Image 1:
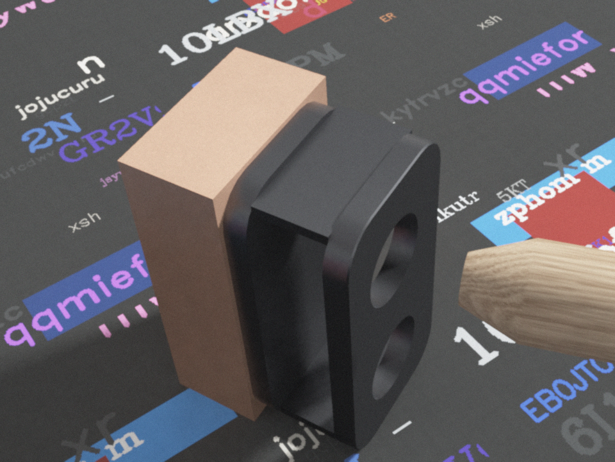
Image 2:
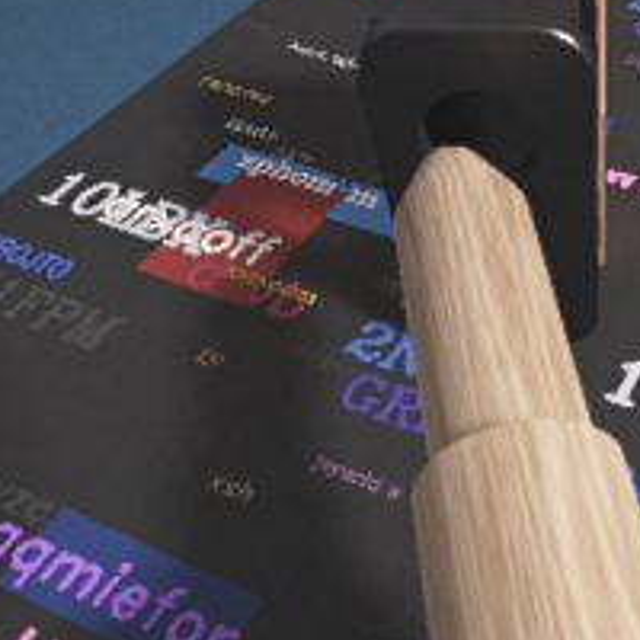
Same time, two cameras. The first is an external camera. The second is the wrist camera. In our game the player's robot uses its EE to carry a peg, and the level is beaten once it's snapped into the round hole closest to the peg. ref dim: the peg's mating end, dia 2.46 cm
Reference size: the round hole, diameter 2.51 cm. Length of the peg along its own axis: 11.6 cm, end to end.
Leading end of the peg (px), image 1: (463, 278)
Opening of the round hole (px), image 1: (394, 260)
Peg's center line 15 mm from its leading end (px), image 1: (529, 291)
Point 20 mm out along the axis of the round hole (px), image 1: (469, 290)
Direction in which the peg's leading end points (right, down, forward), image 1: [-0.95, -0.18, 0.25]
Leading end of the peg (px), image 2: (451, 174)
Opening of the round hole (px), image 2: (479, 143)
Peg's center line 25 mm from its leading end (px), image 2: (471, 262)
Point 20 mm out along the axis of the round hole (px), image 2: (470, 205)
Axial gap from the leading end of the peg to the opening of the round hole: 19 mm
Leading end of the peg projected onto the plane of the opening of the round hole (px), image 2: (461, 114)
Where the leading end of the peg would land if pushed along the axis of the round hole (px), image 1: (389, 249)
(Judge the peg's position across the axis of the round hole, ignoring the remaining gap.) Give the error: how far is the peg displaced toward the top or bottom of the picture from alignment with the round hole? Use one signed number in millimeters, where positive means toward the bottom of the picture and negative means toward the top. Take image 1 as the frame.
-2 mm
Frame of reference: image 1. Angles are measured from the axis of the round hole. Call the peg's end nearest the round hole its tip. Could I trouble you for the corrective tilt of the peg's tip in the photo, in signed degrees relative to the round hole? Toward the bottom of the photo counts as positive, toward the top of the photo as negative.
-11°
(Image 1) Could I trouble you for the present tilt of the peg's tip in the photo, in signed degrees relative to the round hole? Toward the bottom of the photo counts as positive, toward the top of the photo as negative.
+11°
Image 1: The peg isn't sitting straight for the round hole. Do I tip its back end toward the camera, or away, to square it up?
Toward
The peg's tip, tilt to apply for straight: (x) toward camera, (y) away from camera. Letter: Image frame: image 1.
y
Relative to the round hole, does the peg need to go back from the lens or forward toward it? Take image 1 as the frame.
Back from the lens, 7 mm.
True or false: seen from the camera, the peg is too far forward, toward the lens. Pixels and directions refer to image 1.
True
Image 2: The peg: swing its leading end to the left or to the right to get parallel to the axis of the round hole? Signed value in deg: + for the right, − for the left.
+13
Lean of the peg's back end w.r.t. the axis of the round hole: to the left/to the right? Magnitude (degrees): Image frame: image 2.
13° right
